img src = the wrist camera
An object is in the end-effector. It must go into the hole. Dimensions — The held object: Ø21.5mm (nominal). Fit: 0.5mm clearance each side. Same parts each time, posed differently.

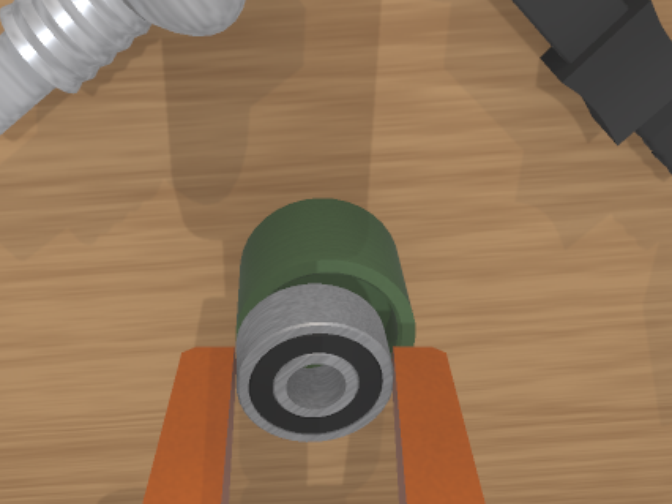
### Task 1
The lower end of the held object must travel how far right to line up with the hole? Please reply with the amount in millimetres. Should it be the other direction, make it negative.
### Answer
2
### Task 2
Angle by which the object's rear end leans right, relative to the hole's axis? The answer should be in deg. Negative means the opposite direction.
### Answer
2
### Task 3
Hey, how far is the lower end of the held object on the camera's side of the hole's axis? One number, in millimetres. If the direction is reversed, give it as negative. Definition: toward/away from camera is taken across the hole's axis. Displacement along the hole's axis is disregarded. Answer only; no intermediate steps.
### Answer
4
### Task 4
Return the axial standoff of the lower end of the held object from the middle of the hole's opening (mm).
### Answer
8

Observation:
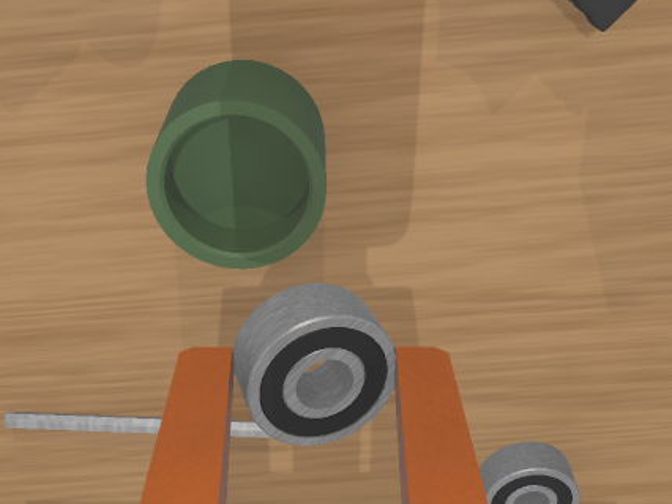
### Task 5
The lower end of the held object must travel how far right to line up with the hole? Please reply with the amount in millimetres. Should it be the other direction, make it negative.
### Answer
-12
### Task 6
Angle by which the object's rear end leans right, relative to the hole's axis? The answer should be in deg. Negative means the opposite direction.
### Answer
17
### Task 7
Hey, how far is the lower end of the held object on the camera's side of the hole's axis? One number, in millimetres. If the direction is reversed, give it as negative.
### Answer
-14
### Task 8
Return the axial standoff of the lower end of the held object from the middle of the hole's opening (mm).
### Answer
22

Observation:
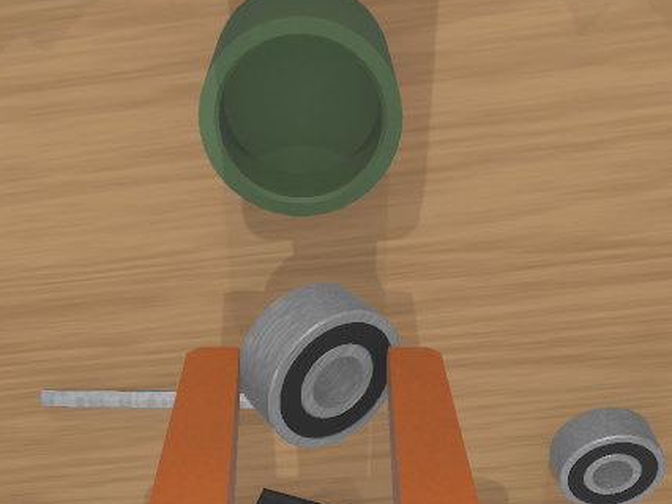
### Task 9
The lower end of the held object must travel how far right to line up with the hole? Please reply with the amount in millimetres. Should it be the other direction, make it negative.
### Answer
-1
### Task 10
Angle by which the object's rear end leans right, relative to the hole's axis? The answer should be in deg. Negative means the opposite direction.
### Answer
31
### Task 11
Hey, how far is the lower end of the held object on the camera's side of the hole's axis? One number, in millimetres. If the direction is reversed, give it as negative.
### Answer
-28
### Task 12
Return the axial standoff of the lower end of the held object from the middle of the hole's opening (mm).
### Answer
14

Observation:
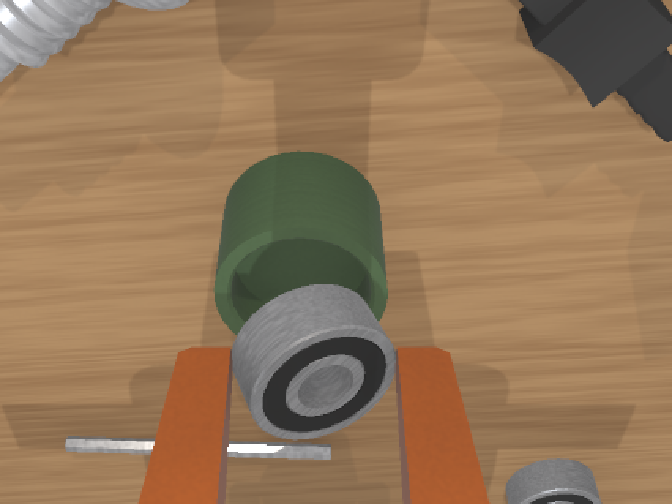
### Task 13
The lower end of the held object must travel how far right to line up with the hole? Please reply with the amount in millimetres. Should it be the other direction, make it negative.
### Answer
0
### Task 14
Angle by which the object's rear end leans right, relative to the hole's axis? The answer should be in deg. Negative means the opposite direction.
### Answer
21
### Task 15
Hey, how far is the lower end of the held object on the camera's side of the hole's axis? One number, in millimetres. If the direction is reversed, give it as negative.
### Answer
4
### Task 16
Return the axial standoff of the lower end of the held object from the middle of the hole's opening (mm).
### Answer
15

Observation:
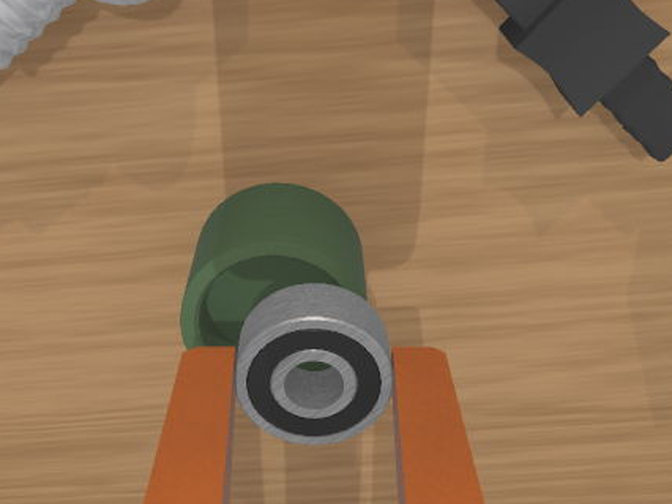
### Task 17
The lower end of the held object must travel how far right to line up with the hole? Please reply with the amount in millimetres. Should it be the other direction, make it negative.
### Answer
-6
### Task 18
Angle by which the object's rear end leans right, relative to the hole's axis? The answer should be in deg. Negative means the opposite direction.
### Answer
0
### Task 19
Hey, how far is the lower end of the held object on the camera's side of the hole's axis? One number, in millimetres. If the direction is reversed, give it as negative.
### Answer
-1
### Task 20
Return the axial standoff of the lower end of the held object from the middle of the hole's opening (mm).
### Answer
4

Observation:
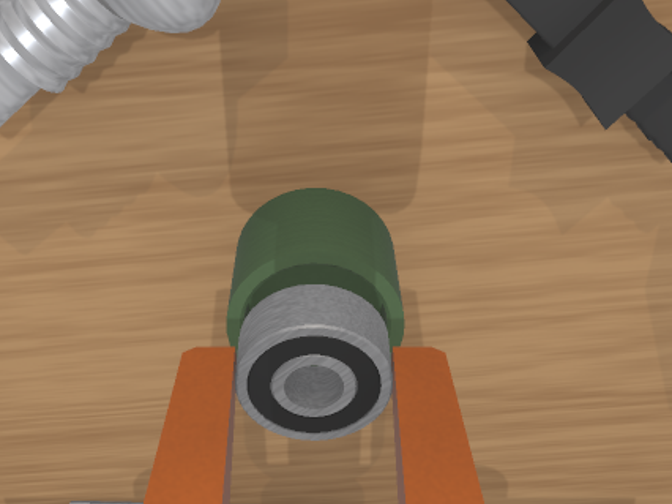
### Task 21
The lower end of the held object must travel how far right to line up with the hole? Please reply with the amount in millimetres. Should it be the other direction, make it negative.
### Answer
0
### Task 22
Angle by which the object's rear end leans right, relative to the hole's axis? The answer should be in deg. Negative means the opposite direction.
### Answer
0
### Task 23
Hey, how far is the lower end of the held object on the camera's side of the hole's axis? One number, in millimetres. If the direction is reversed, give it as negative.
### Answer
4
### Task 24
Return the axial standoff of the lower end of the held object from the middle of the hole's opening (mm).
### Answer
10
